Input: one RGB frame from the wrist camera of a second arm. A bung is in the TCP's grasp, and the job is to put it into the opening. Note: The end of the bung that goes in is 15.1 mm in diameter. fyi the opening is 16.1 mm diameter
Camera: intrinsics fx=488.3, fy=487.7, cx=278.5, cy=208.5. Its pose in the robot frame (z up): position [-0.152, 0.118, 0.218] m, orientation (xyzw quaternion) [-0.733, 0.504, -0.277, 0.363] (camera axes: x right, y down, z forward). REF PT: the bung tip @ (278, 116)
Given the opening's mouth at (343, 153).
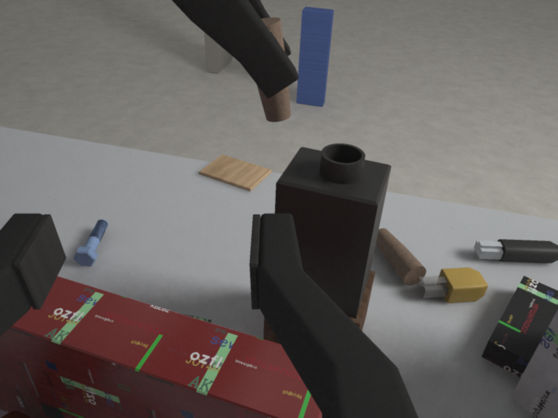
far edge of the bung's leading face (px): (279, 112)
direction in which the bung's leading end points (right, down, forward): [0.16, 0.83, 0.53]
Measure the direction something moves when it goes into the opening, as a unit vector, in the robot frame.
[0.00, 0.00, -1.00]
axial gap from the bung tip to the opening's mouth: 3.6 mm
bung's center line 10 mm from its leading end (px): (275, 96)
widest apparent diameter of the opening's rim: 37 px
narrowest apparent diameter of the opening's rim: 18 px
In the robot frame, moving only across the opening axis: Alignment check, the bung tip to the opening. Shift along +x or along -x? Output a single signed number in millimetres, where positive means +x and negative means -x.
-15.9
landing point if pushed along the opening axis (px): (278, 123)
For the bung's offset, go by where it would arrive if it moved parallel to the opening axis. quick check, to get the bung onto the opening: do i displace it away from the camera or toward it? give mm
toward the camera, 24.4 mm
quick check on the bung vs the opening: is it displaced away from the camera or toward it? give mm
away from the camera, 24.4 mm
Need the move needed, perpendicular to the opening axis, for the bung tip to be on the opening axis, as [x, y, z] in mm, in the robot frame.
[-15.9, -35.8, 0.0]
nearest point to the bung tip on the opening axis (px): (344, 146)
